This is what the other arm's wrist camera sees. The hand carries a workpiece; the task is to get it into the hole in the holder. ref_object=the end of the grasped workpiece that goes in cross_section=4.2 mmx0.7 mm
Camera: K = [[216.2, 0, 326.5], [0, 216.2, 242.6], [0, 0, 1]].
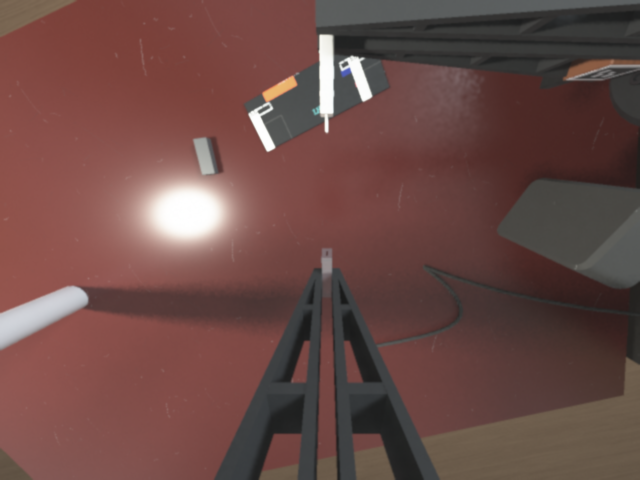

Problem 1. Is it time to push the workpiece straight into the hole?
Not yet. Swing the workpiece's back end 7° nearer to the camera, pivoting on its tip. Then slide it straight in.
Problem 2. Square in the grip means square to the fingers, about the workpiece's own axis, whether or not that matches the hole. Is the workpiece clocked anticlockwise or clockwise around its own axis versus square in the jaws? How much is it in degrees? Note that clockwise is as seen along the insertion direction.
Unclear from this view: probably between 21° clockwise and 18° anticlockwise. A closer look or another angle would help.
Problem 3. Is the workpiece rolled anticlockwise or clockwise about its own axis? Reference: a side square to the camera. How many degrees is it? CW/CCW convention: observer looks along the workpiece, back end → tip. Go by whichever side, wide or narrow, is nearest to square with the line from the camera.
Can't tell exactly from this view: somewhere between 11° clockwise and 29° anticlockwise. A closer look or another angle would help.
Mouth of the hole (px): (326, 253)
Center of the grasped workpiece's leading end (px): (326, 132)
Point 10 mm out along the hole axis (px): (326, 233)
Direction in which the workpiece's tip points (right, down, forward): [0.00, 0.93, 0.37]
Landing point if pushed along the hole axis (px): (326, 253)
